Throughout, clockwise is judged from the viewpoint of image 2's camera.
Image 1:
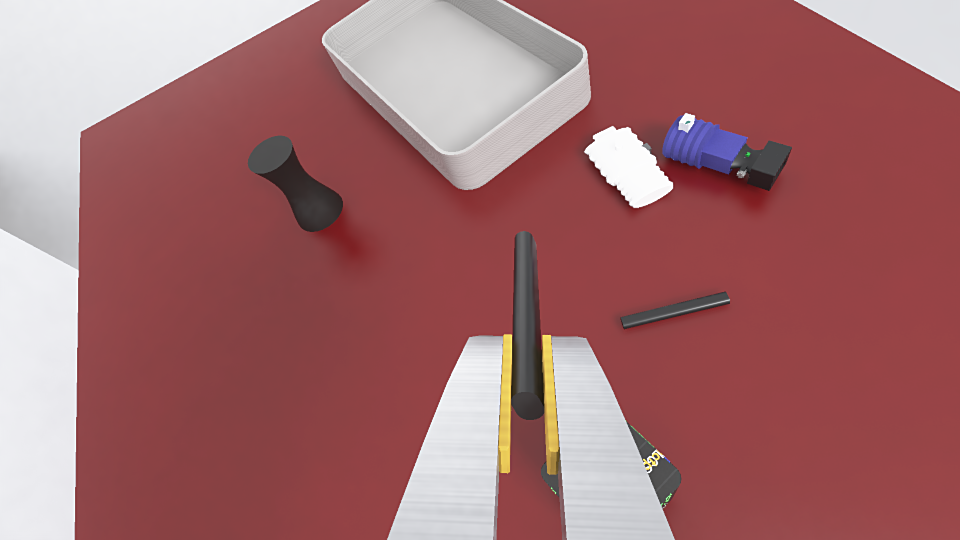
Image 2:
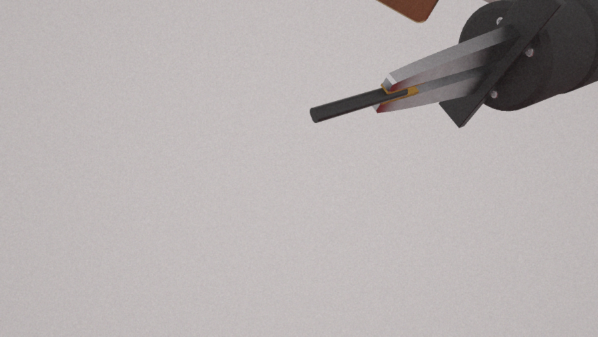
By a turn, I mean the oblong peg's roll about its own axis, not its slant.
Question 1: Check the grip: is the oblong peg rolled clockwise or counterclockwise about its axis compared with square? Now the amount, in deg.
22.0° clockwise
